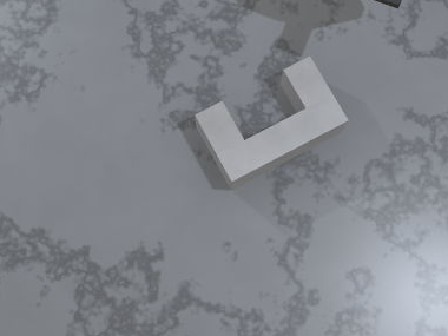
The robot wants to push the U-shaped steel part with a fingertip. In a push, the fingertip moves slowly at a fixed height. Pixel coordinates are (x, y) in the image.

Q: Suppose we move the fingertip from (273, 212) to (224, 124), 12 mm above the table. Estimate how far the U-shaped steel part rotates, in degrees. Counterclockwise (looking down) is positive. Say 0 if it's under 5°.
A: -44
